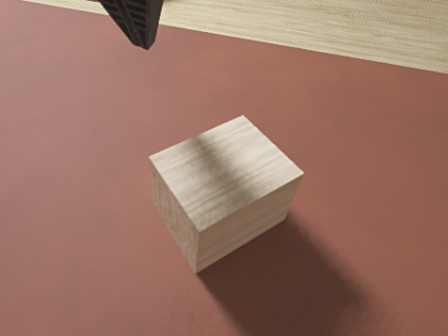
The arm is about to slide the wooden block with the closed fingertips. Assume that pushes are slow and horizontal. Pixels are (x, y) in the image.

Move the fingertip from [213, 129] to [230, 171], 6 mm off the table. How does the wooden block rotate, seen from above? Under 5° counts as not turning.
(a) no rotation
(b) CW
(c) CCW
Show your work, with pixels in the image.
In the image, it goes mostly down.
The center of mass is at [220, 190]. Projected to the push's height, it's at [218, 204].
The push's line passes right of the center of mass.
Pushing down, right of the center of mass, turns it clockwise.
Answer: b
